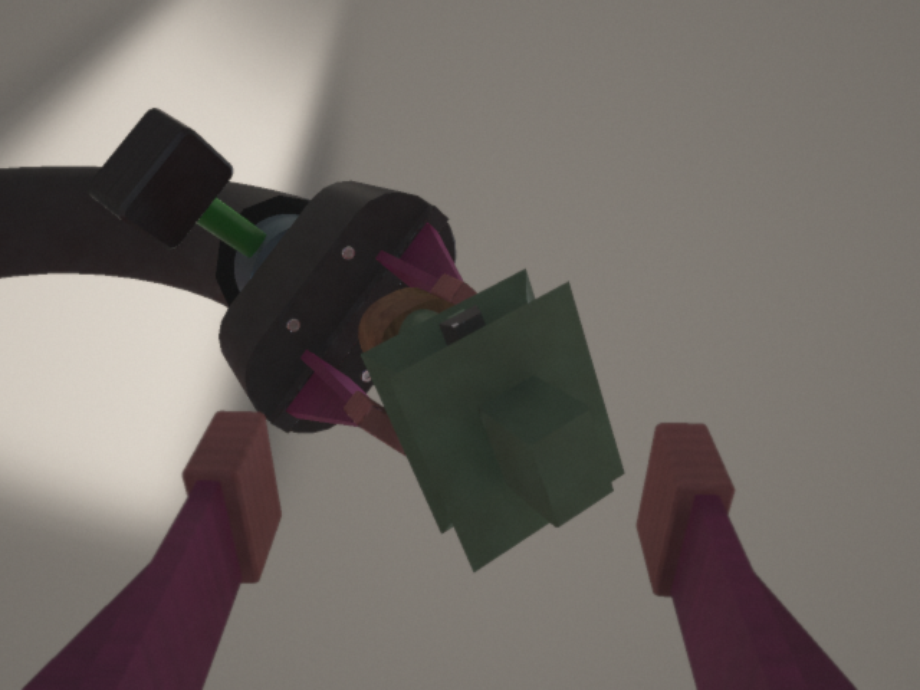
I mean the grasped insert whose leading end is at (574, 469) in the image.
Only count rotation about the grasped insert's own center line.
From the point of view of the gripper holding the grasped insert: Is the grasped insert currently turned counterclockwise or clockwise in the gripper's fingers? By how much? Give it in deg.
counterclockwise, 28°
